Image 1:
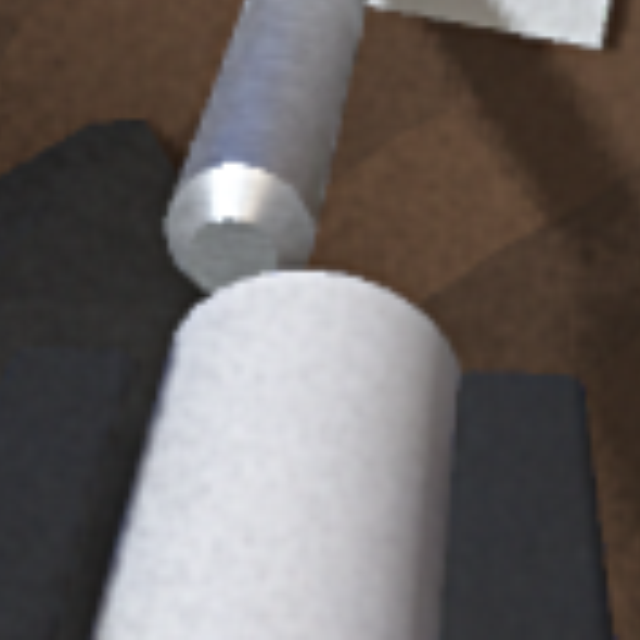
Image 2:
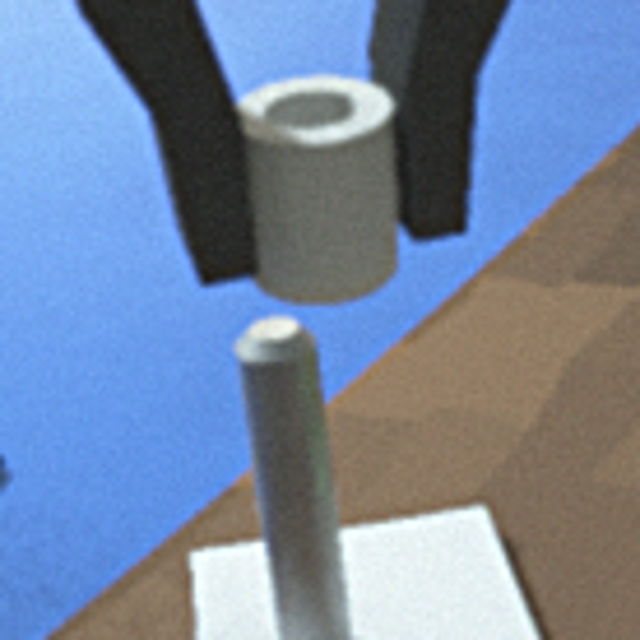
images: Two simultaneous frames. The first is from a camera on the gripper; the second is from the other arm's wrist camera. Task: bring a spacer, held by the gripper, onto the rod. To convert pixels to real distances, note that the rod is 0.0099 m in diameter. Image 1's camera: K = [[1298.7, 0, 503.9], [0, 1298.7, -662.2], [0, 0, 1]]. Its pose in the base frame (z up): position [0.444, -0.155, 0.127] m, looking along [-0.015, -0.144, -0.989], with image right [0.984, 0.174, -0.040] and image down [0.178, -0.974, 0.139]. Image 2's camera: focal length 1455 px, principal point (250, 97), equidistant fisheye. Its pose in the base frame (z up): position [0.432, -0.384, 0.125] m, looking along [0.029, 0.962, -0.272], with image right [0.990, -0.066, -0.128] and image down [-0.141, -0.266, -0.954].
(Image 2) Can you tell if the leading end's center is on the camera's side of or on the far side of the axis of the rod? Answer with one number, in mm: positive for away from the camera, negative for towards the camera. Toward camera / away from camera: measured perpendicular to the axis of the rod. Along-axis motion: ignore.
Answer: 0
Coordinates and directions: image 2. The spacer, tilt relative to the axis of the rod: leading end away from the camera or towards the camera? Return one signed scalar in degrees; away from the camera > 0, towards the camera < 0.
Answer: 8
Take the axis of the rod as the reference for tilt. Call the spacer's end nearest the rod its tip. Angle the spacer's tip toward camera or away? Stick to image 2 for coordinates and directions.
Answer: toward
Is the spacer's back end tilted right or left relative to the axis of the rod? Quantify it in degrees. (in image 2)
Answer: 2° right
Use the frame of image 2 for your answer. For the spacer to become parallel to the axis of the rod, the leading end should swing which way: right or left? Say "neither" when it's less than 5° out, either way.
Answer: neither
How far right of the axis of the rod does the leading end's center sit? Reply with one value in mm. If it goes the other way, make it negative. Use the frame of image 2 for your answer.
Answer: 7
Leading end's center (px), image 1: (315, 378)
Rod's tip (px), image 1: (232, 258)
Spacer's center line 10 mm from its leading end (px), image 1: (281, 580)
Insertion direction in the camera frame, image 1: [0.04, -0.14, 0.99]
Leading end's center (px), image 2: (324, 268)
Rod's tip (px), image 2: (273, 328)
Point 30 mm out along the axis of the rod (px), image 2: (240, 83)
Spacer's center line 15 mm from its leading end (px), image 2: (315, 151)
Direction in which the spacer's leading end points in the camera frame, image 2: [0.09, 0.91, 0.40]
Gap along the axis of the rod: 7 mm
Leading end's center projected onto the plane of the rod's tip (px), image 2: (330, 320)
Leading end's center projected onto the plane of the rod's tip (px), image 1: (334, 280)
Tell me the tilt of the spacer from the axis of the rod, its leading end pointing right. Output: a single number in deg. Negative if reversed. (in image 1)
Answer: -2
